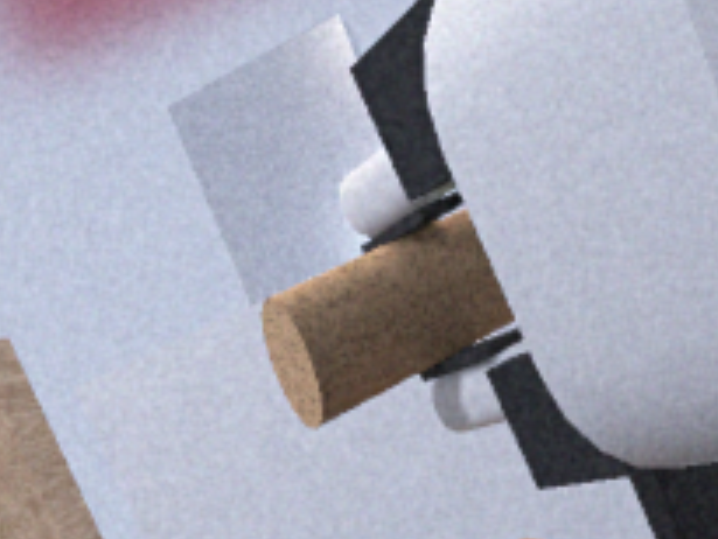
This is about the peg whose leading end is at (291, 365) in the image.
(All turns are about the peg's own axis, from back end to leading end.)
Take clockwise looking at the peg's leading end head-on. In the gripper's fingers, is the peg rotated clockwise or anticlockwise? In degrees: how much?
17° clockwise
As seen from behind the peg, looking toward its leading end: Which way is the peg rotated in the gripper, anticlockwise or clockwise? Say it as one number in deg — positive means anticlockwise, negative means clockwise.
17
